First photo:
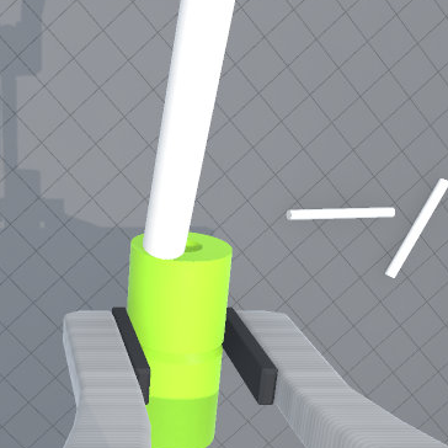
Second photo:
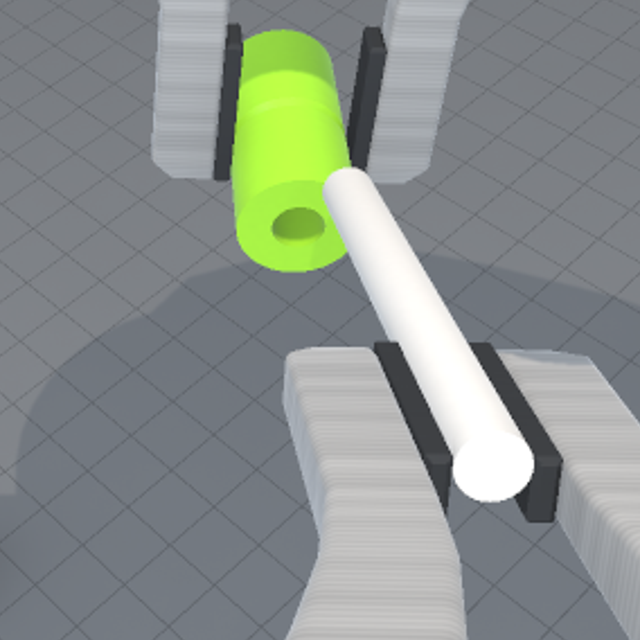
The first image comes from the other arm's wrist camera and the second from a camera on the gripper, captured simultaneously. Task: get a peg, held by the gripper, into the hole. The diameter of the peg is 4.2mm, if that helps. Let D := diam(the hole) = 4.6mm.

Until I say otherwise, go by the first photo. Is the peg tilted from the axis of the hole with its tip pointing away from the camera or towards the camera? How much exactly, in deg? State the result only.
21 degrees away
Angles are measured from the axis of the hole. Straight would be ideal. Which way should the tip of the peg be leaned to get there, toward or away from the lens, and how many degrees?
Toward the lens, 21°
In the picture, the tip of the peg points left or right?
left
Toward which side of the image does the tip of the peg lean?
Left
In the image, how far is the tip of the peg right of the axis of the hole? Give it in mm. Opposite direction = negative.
-1.7
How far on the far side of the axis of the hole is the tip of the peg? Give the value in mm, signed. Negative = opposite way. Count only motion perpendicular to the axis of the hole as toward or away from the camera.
-6.5
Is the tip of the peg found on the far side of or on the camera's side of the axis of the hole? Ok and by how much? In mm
6.5 mm to the camera's side
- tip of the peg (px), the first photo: (163, 245)
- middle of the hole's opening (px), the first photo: (180, 245)
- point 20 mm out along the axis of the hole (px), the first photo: (195, 59)
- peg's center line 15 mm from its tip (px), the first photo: (186, 117)
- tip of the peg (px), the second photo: (347, 191)
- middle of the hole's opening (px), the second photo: (298, 227)
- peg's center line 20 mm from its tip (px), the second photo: (395, 281)
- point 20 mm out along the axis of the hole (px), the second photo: (322, 401)
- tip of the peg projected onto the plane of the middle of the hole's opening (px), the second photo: (345, 176)
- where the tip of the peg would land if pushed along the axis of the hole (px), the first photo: (162, 263)
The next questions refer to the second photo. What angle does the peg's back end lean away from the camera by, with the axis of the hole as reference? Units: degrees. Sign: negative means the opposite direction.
-21
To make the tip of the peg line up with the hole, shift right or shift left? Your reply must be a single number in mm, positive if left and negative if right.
4.6
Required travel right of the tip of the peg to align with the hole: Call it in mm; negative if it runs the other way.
-4.6
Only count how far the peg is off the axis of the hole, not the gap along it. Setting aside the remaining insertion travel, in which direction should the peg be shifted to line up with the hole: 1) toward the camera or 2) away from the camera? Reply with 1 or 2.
2
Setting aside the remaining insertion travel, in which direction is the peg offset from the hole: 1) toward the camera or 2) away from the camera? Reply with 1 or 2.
1
